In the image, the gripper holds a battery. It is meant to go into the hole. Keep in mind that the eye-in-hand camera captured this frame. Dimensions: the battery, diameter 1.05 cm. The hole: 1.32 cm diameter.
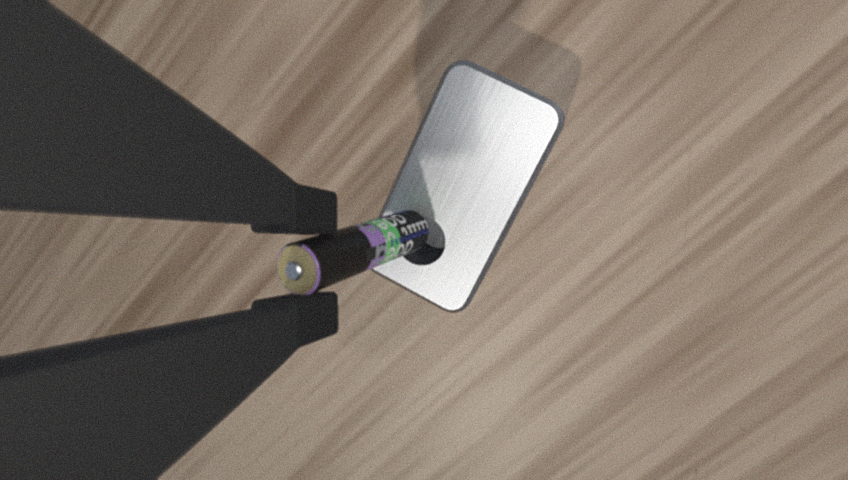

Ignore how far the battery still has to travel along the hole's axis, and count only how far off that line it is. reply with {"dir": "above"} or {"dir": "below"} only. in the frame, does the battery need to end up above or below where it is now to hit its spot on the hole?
{"dir": "below"}
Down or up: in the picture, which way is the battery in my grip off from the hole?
up
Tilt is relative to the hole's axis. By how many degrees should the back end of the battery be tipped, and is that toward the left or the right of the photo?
15°, toward the right.
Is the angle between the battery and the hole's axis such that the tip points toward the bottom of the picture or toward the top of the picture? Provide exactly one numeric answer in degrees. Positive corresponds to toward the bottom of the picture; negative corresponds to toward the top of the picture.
-1
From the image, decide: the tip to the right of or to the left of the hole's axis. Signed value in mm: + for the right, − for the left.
-2
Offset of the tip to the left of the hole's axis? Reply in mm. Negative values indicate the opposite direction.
2
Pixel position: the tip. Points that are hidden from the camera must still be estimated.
(410, 230)
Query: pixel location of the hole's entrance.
(420, 240)
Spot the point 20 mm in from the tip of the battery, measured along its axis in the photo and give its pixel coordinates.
(366, 245)
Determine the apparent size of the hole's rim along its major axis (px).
51
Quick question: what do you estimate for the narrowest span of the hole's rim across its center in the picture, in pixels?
48
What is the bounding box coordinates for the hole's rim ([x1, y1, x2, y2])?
[396, 216, 445, 265]
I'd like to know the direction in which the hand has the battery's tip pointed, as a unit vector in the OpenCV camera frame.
[0.47, -0.19, 0.86]
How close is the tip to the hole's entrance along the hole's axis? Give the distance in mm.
3 mm
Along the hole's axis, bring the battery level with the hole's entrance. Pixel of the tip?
(414, 227)
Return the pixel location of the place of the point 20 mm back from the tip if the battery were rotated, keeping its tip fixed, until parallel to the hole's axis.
(387, 245)
